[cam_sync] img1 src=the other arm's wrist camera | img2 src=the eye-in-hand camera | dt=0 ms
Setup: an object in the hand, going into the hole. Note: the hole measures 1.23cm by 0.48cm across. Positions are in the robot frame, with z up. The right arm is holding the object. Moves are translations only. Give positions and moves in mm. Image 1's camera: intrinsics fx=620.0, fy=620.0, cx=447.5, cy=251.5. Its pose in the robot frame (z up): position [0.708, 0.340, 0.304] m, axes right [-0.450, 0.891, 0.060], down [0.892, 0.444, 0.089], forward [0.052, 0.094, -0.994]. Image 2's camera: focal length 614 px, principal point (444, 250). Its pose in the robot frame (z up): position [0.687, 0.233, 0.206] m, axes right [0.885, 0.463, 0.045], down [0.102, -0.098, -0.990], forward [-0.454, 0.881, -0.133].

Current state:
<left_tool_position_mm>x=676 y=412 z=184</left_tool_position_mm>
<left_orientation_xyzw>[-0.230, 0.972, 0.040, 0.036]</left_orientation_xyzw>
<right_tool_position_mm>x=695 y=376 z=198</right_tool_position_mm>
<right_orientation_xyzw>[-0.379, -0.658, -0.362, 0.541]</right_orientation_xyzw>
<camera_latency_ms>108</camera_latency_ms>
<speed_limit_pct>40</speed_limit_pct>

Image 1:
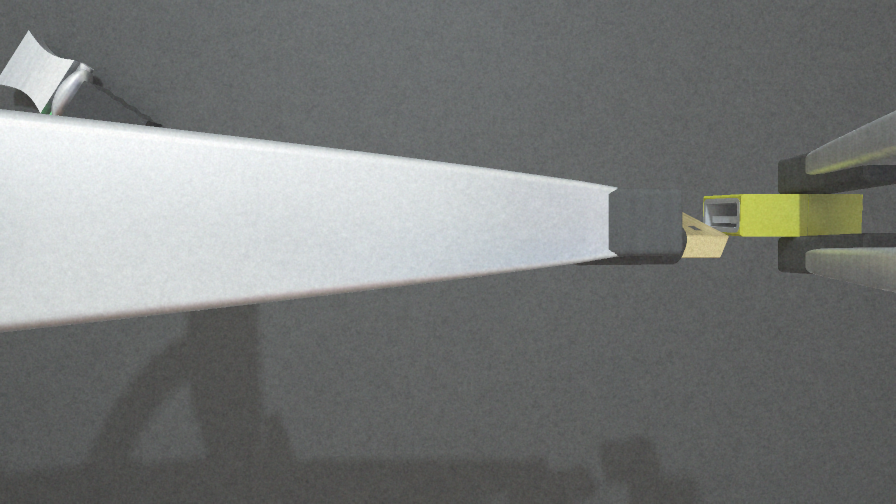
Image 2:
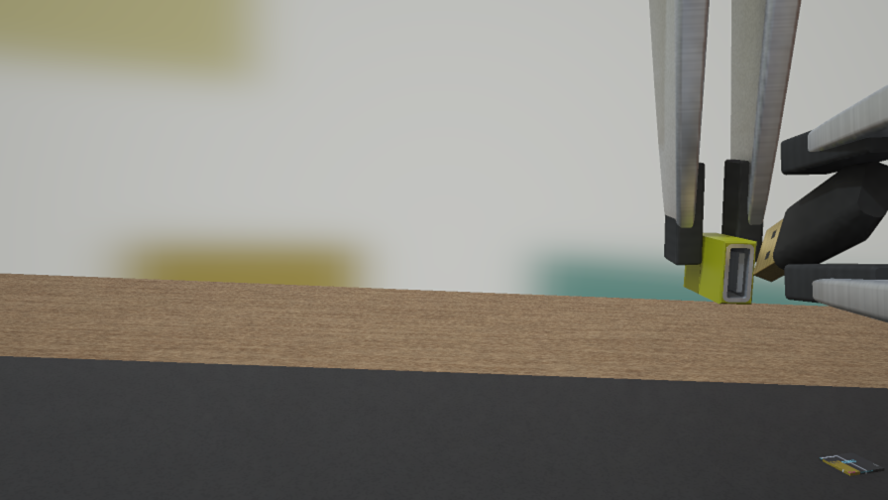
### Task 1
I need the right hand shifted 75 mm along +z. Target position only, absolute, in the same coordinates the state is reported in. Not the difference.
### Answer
x=695 y=376 z=273

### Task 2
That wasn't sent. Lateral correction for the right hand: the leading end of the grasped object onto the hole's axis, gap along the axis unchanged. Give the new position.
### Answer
x=692 y=374 z=193

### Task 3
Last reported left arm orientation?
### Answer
[-0.230, 0.972, 0.040, 0.036]
